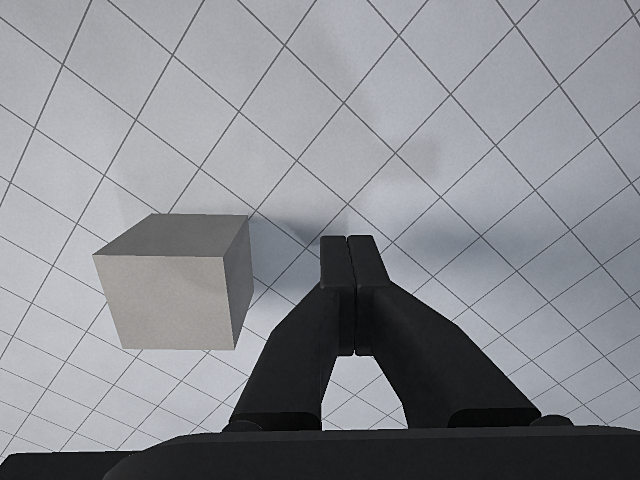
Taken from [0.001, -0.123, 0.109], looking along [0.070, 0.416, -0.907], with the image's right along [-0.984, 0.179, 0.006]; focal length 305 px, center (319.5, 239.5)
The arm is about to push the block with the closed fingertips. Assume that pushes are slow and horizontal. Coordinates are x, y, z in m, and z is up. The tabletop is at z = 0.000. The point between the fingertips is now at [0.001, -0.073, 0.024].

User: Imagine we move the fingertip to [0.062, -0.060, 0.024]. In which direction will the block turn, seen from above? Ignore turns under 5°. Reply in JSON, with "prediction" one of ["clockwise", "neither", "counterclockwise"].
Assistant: {"prediction": "clockwise"}
